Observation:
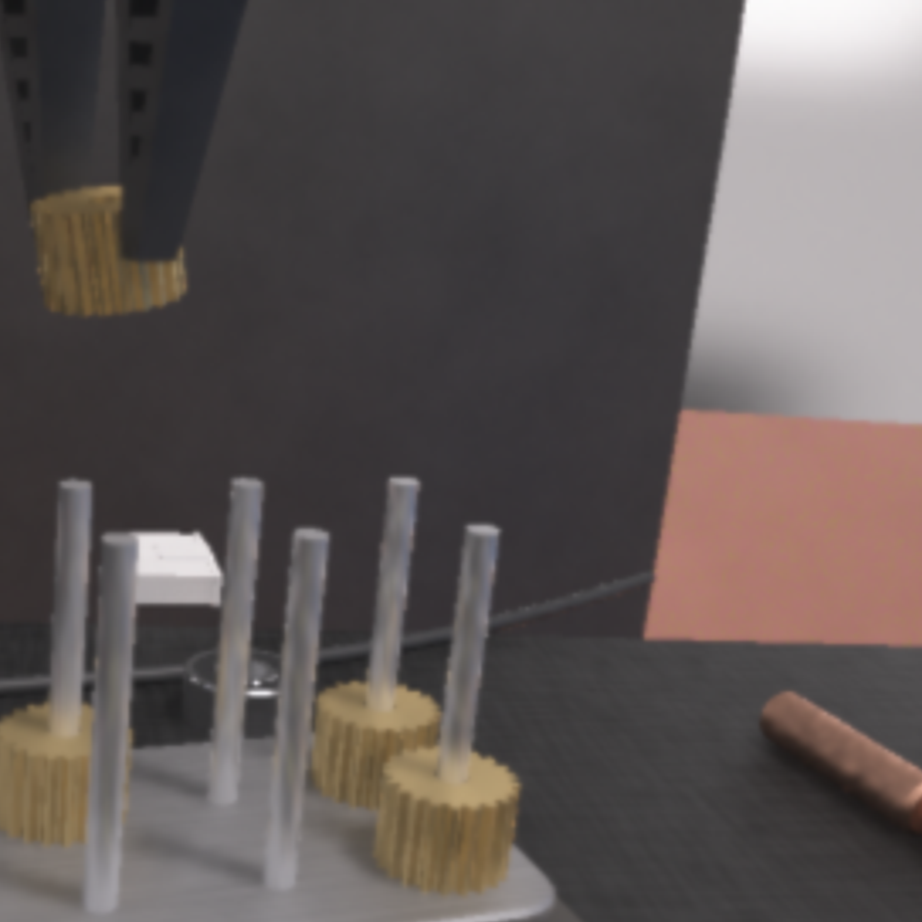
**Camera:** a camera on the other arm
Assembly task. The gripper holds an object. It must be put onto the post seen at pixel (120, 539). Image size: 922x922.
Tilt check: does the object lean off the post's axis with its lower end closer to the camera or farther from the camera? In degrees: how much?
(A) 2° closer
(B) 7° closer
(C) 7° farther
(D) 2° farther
C

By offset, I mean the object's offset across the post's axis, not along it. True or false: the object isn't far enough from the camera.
False

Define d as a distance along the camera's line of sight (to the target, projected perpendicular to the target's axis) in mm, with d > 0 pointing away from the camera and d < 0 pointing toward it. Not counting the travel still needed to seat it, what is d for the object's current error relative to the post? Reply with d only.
38
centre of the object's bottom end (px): (115, 296)
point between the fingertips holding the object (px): (101, 248)
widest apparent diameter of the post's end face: 37 px
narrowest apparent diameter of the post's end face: 11 px
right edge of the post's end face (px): (139, 539)
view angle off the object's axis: 76°
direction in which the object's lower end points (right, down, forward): [0.07, 0.92, 0.39]
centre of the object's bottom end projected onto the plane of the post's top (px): (105, 473)
